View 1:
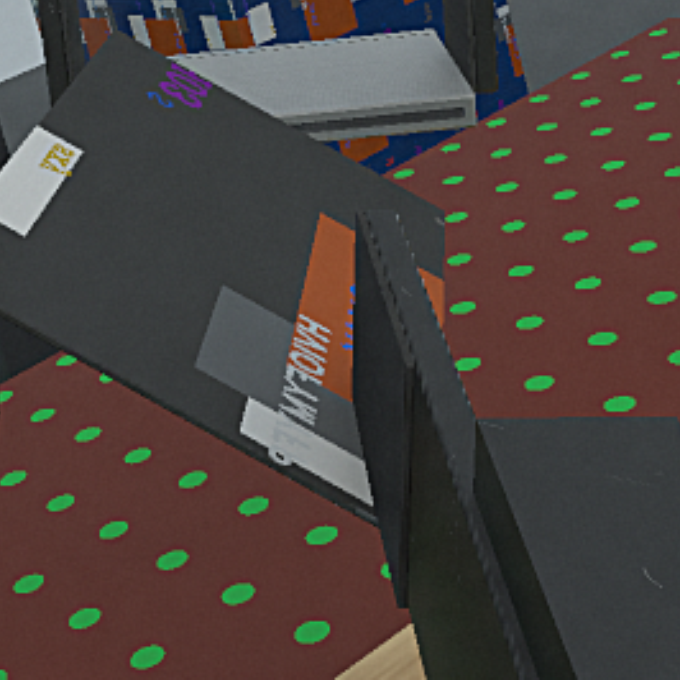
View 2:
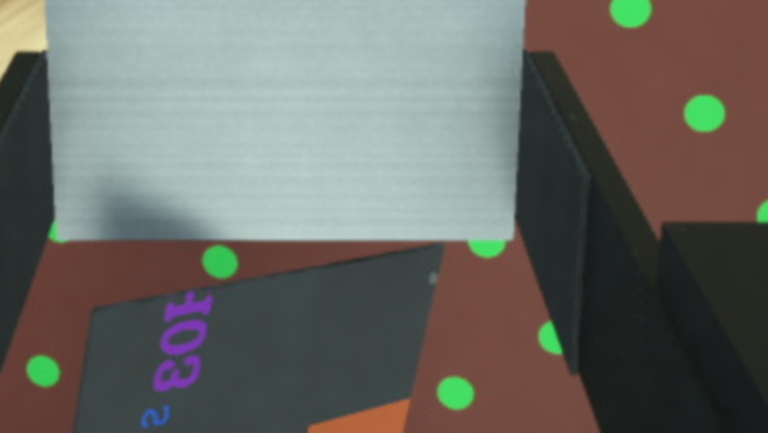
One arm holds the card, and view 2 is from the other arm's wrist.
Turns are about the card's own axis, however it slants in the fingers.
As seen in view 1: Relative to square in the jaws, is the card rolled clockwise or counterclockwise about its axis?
clockwise
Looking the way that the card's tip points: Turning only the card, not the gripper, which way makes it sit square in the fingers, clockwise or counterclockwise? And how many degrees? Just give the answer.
28.0° counterclockwise
